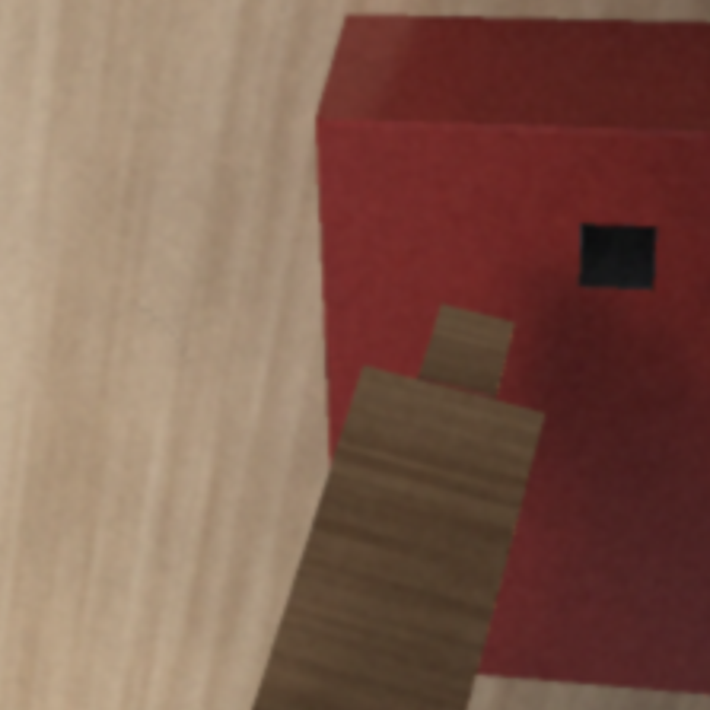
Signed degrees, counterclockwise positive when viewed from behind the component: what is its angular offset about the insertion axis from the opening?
-11

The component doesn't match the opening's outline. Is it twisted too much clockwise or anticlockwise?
clockwise

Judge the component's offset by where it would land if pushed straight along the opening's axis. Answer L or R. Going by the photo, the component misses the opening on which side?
L

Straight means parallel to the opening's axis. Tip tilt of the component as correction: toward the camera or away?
As correction, the tip should be tilted 2° toward the camera.

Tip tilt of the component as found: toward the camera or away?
As found, the tip is tilted 2° away from the camera.

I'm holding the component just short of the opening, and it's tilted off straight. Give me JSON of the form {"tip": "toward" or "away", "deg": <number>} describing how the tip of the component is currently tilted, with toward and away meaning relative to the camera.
{"tip": "away", "deg": 2}

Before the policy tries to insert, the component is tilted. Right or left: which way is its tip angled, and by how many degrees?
Right, 4 degrees

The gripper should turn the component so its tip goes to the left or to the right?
So the tip goes to the left.

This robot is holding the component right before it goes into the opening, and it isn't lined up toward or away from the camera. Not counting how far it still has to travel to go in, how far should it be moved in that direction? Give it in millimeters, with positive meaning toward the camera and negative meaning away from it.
-5.2 mm

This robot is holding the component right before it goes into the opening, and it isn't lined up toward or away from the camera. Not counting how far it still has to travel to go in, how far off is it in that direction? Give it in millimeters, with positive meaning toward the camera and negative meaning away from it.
+5.2 mm
